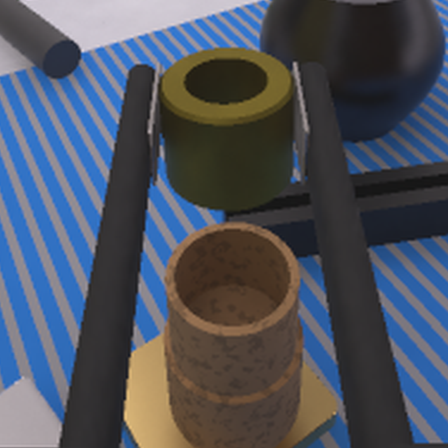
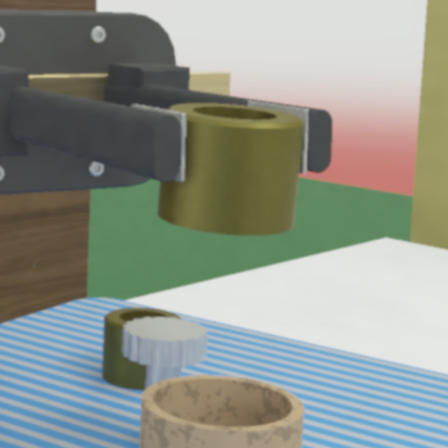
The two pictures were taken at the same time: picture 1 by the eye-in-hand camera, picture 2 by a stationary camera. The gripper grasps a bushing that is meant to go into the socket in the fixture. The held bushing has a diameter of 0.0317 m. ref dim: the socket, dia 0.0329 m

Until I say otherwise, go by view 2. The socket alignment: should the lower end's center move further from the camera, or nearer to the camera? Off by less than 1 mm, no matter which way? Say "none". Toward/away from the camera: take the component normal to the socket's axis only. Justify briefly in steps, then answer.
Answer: View 2: lower end at (225, 218), socket at (222, 401)
View 1: lower end at (229, 164), socket at (232, 274)
Let g be the gap along the axis, d the offset away from view 2's camera, and s the offset to the right in view 2
s ≈ -1.4 mm
In view 2 it looks 41.7 mm out along the axis: 0.94 g + 0.33 d = 41.7
In view 1 it looks 25.0 mm out along the axis: 0.63 g - 0.66 d + 0.4 s = 25.0
Solving: g = 43.4 mm, d = 2.7 mm
Answer: nearer
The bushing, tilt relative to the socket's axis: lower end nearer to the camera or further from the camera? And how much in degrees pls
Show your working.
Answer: If it were straight, the bushing would be seen about 79° from end-on
It's seen about 77° from end-on
Its tail end leans 79 - 77 = 2° nearer to the camera, so its lower end points further from the camera
Answer: 2° further
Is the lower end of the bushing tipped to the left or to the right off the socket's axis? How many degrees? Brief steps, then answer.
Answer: Lower end at (225, 218)
20 mm back along its center line: (232, 134)
If it were straight, that would be at (229, 133)
The difference has a component of 3.3 px to the right
At about 4.36 px/mm, that's 3.3 / 4.36 = 0.8 mm
Its tail end leans asin(0.8 / 20) = 2° that way, so its lower end points to the left
Answer: 2° left
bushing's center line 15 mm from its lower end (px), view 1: (227, 115)
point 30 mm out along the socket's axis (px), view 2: (228, 277)
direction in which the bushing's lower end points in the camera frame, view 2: [-0.07, 0.98, 0.17]
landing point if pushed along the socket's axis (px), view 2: (216, 397)
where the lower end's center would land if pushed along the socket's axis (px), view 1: (231, 282)
